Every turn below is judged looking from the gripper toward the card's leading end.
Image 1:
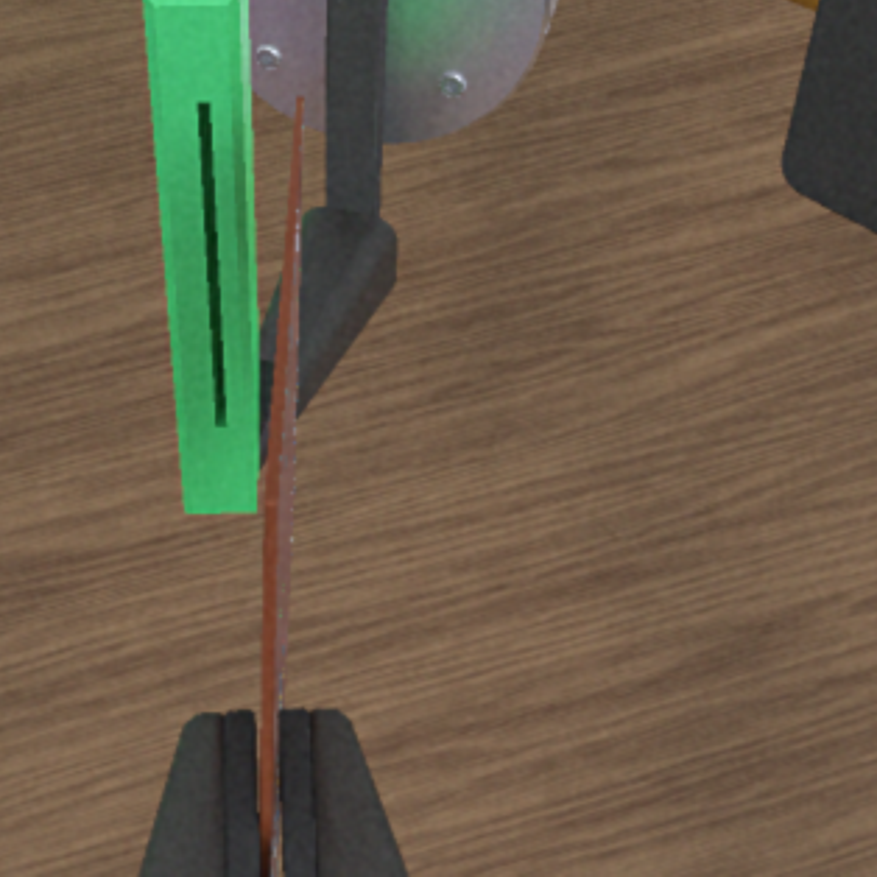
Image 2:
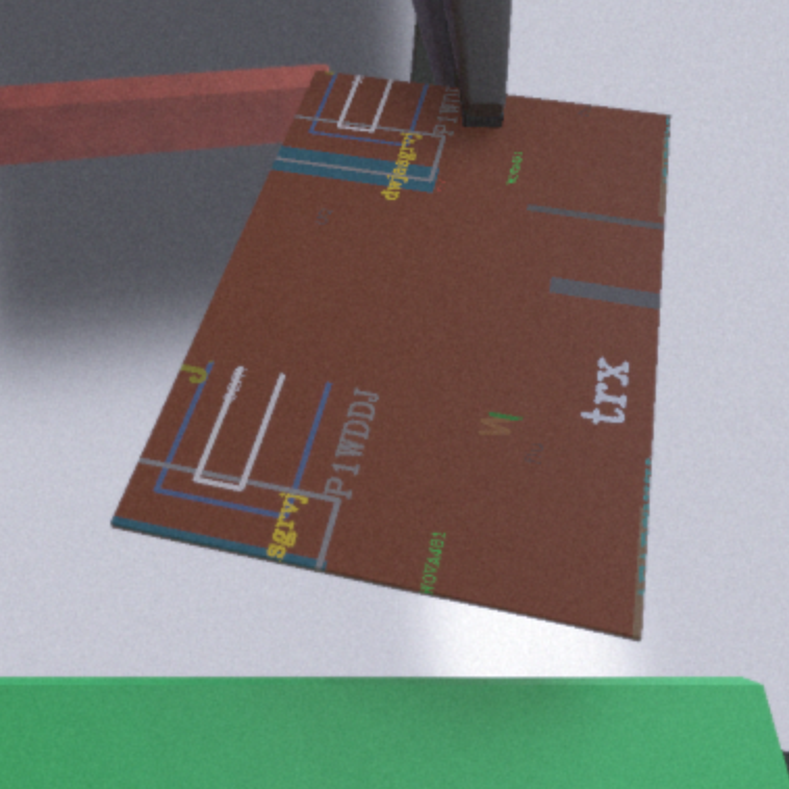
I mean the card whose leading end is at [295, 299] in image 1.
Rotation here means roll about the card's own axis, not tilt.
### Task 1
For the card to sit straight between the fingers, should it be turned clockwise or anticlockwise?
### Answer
Anticlockwise
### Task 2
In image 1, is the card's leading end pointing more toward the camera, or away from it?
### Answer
Away
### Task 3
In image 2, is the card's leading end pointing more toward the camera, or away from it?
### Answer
Toward
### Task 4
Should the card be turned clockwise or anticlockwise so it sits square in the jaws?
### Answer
Anticlockwise
